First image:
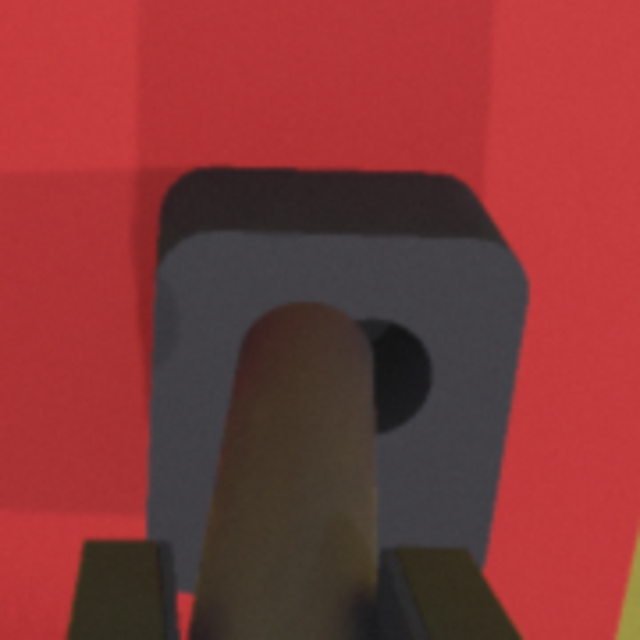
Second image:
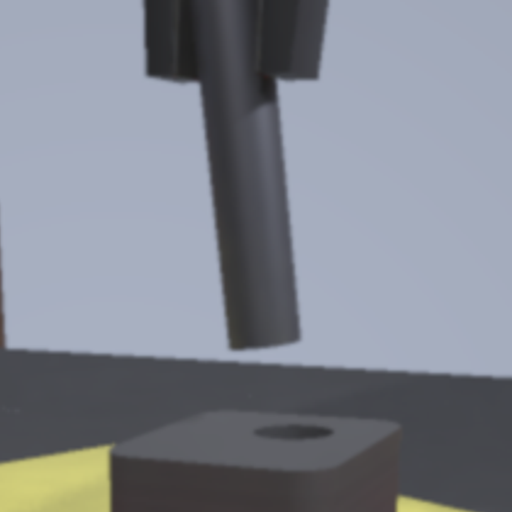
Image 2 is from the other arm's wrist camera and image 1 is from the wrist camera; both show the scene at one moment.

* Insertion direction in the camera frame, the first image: [0.07, -0.45, 0.89]
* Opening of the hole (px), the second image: (293, 432)
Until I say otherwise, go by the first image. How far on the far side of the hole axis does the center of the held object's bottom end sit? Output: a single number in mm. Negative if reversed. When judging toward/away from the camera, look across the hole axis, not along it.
-11.1
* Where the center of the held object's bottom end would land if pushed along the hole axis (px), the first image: (295, 313)
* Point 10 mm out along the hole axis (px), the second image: (294, 383)
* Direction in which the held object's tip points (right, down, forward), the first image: [0.17, -0.47, 0.87]
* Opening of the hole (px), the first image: (367, 378)
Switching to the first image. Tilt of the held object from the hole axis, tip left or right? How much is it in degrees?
Right, 6.2°
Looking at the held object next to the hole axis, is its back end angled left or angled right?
Left
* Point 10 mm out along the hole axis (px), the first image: (377, 411)
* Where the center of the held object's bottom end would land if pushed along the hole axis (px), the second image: (264, 421)
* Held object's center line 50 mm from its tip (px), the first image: (285, 606)
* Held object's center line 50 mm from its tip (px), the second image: (239, 93)
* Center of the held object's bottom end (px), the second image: (264, 344)
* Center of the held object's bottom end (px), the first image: (304, 363)
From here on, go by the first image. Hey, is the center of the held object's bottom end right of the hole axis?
No
